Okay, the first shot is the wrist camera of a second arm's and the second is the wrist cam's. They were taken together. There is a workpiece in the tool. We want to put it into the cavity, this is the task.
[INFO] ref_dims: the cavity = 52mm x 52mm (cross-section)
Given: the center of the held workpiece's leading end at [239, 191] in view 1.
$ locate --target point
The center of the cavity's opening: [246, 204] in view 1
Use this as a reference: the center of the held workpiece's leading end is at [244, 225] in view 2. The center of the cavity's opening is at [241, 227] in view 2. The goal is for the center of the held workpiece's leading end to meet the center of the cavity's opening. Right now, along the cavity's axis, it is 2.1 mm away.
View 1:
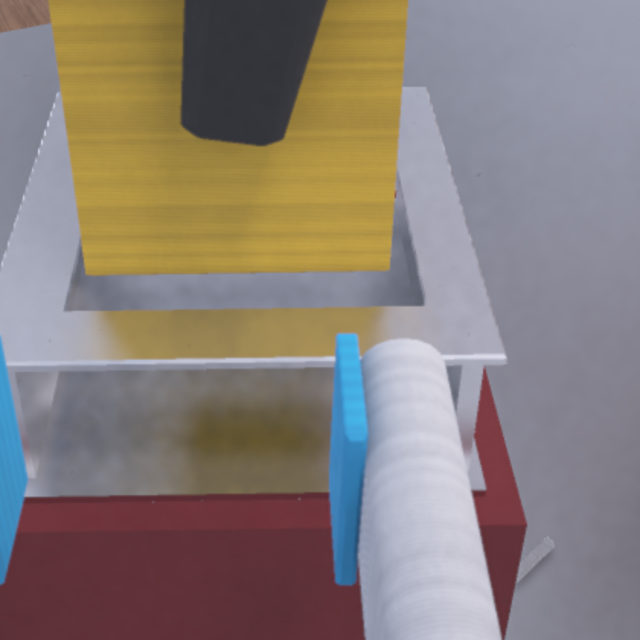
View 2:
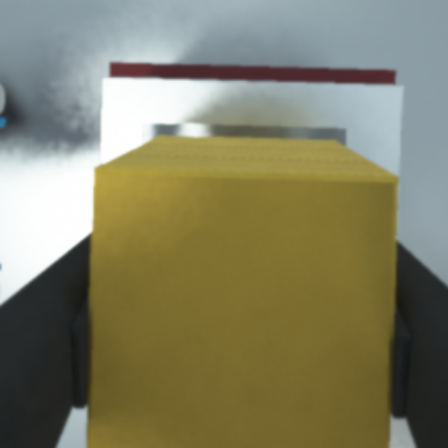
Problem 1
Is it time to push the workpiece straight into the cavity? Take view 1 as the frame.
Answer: Yes. It's lined up and straight, so guide it straight in.

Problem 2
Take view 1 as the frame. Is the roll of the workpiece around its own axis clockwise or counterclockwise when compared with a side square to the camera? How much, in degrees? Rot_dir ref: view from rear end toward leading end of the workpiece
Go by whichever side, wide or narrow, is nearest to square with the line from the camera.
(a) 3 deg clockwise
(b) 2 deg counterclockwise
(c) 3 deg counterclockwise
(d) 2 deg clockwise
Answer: d
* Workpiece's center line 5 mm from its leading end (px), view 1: [238, 166]
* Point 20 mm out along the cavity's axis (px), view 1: [243, 97]
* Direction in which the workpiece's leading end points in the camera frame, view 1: [0.01, 0.83, 0.55]
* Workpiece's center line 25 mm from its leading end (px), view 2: [243, 253]
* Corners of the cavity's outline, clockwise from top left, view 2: [142, 122], [346, 128], [340, 331], [137, 325]
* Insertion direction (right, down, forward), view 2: [0.01, -0.01, 1.00]
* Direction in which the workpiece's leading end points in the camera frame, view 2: [0.01, -0.01, 1.00]
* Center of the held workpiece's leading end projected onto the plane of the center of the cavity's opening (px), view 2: [244, 223]
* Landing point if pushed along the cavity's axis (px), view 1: [239, 202]

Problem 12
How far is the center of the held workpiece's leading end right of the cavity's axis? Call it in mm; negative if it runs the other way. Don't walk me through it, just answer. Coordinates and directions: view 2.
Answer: +1

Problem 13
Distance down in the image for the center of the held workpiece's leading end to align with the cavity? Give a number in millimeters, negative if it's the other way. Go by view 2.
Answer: +1

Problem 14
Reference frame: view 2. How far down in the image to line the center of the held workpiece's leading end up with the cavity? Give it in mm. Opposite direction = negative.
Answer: +1
